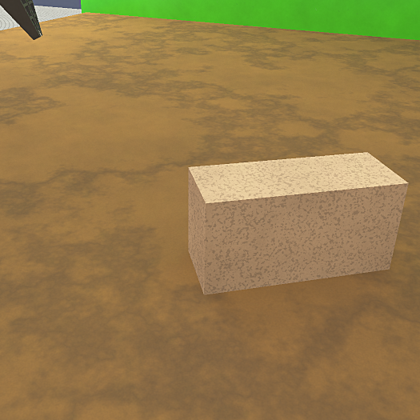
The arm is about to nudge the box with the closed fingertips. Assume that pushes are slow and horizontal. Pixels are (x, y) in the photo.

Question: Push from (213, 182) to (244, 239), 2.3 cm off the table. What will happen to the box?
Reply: It slides, and turns counterclockwise by about 40° (seen from above).

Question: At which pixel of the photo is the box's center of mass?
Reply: (290, 219)

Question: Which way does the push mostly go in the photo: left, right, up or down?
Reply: down
